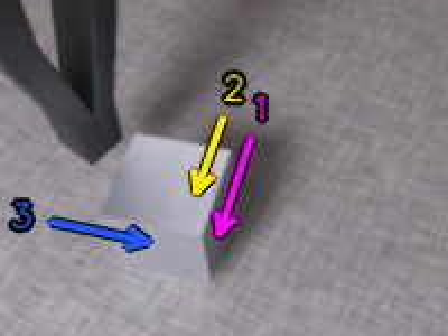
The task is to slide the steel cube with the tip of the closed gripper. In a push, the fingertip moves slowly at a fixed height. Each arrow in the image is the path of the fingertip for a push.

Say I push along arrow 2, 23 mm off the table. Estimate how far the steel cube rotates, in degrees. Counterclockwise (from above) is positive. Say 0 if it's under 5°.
-26
